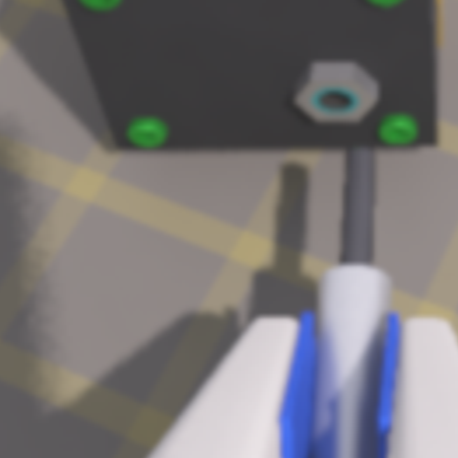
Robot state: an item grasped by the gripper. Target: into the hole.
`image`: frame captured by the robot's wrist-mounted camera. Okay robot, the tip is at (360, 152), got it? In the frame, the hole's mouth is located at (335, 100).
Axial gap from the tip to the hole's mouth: 9.4 mm
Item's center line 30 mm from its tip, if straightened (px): (351, 381)
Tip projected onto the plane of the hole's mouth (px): (363, 90)
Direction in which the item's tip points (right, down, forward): [0.03, -0.75, 0.66]

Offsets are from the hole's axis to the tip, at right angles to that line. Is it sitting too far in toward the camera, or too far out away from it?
Too far in toward the camera

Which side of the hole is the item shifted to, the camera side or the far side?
The camera side, 2.6 mm.
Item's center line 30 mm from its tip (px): (351, 381)
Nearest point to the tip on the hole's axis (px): (331, 161)
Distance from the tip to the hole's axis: 4.4 mm
